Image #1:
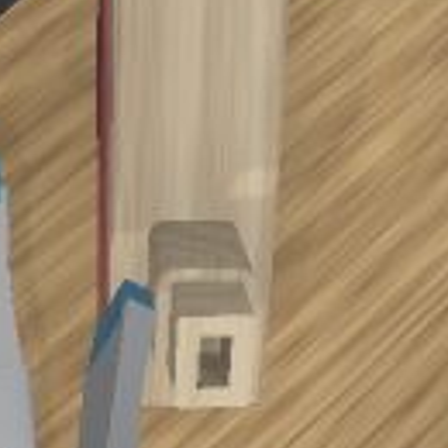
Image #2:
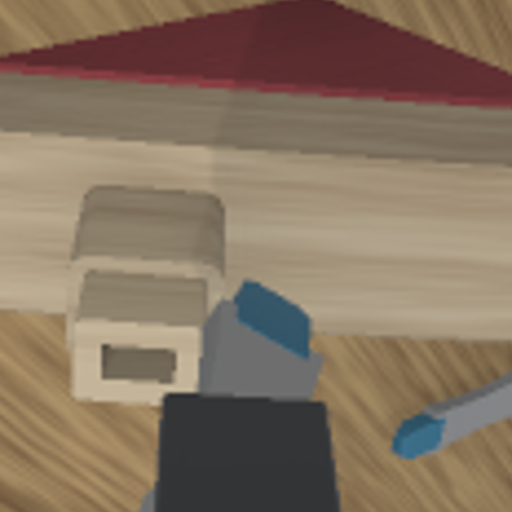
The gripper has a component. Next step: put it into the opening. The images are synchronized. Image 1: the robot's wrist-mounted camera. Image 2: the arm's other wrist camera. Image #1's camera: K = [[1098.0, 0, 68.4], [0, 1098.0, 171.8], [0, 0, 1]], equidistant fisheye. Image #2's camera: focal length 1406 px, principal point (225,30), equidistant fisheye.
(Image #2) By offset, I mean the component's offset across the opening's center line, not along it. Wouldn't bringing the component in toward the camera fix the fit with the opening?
No
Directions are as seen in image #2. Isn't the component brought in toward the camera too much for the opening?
Yes
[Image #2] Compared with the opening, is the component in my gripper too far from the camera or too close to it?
It's too close to the camera.
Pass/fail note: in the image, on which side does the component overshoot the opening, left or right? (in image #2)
Right
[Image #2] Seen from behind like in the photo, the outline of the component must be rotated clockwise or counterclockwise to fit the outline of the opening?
counterclockwise
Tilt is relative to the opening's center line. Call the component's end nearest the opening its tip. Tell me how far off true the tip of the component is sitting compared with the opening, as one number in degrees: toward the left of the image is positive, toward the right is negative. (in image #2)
-6°
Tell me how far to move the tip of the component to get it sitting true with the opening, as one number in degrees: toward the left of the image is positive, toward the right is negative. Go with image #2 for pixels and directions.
6°
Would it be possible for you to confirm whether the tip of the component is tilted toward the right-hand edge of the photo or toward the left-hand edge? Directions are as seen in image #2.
It is tilted toward the right-hand edge.
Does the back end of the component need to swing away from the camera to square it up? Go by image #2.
Yes
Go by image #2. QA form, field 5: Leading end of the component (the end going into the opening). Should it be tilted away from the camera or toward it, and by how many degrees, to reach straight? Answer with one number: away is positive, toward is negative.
-7°
